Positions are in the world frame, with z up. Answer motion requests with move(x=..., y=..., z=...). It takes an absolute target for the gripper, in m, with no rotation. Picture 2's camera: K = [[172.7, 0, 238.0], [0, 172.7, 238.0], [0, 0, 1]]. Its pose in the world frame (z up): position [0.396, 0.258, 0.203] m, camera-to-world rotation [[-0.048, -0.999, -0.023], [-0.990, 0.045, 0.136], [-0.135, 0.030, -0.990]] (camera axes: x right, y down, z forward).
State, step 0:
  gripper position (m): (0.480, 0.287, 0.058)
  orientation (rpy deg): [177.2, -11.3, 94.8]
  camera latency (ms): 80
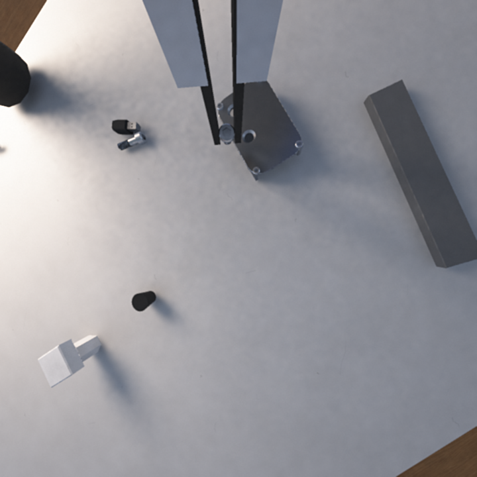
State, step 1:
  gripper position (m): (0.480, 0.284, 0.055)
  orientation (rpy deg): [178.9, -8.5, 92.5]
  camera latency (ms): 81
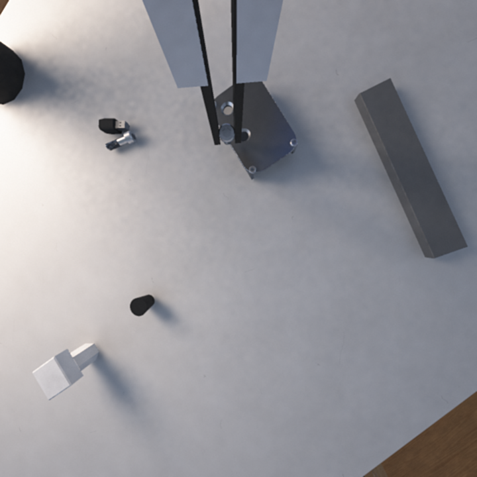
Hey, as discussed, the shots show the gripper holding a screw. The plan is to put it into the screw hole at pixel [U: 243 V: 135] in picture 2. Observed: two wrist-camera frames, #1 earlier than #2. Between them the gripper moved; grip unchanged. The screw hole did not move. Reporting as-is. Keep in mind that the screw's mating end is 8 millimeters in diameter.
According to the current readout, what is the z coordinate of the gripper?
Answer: 0.055
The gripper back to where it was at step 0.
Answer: move(x=0.480, y=0.287, z=0.058)
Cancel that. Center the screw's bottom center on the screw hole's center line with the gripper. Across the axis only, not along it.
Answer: move(x=0.486, y=0.269, z=0.055)
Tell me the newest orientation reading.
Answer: [178.9, -8.5, 92.5]
